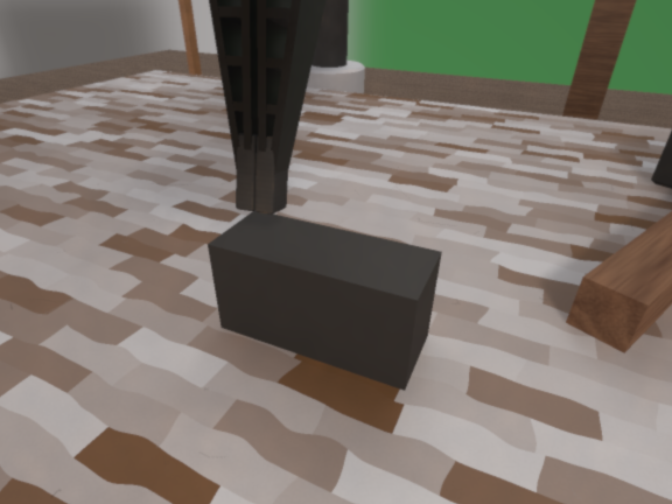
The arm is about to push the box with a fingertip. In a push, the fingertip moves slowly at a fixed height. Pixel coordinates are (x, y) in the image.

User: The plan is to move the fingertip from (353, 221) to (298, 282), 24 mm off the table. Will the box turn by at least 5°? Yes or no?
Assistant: Yes
